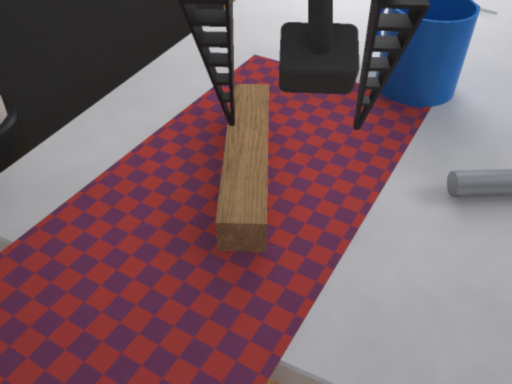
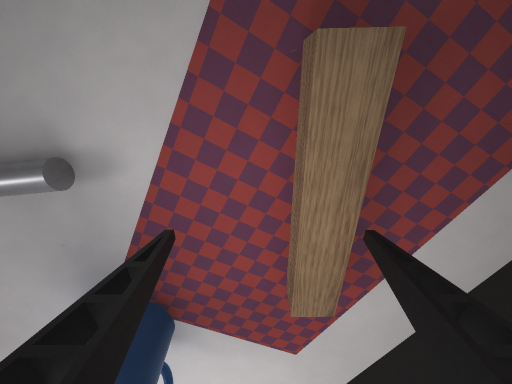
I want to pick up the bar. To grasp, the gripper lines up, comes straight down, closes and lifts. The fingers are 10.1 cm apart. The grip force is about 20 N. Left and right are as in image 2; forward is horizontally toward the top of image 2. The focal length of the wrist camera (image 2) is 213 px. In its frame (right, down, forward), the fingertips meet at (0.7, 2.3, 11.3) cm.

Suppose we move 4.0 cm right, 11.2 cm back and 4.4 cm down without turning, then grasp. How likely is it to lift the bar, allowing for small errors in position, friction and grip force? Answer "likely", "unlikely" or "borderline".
likely

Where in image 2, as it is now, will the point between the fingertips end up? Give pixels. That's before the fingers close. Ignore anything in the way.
(305, 297)

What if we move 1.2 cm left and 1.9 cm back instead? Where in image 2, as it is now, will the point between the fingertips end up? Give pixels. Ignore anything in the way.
(248, 261)

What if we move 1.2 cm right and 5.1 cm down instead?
(281, 190)

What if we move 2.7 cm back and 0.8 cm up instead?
(269, 282)

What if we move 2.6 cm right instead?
(319, 234)
